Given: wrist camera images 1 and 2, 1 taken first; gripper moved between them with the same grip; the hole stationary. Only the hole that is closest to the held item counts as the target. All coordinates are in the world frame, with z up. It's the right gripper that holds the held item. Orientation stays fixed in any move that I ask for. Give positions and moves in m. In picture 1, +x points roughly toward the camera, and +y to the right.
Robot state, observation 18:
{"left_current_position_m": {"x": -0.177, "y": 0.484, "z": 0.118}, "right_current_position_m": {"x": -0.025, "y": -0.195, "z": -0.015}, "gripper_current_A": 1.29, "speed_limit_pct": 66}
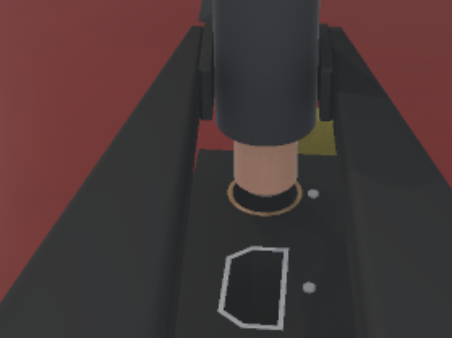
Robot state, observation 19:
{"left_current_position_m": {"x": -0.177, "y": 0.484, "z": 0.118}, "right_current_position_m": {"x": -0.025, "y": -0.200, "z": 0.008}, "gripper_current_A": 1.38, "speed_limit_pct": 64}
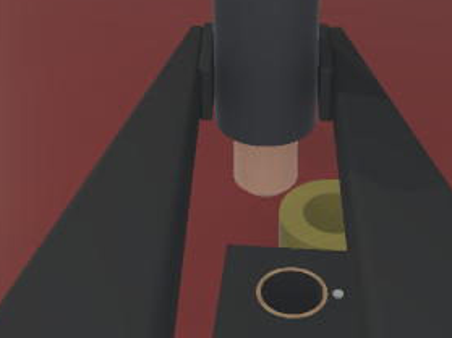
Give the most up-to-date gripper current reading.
1.38 A
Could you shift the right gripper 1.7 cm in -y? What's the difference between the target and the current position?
{"x": 0.000, "y": -0.017, "z": 0.000}
